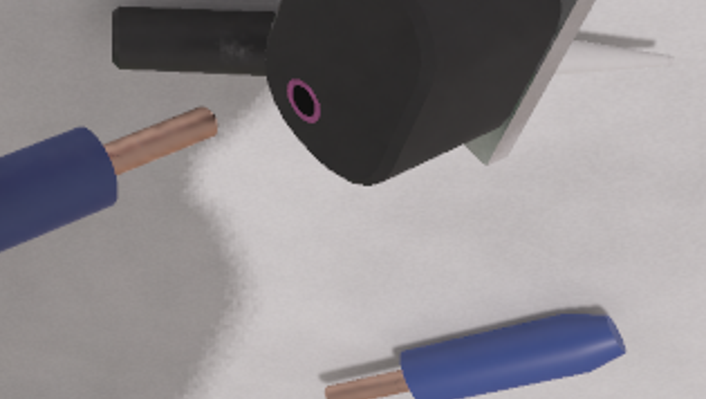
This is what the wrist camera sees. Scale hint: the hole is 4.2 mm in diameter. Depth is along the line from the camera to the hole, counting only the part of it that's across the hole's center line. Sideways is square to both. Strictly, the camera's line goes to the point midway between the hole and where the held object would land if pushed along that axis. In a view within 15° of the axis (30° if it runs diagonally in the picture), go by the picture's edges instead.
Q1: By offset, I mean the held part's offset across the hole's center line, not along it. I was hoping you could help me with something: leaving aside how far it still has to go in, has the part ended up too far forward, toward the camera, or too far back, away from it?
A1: back

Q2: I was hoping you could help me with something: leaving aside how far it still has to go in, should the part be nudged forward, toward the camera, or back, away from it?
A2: forward

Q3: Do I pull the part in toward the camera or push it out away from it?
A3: Pull it in toward the camera, 1.7 mm.

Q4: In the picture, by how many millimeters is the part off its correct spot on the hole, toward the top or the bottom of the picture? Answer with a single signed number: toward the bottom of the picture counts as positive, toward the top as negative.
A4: -2.2 mm
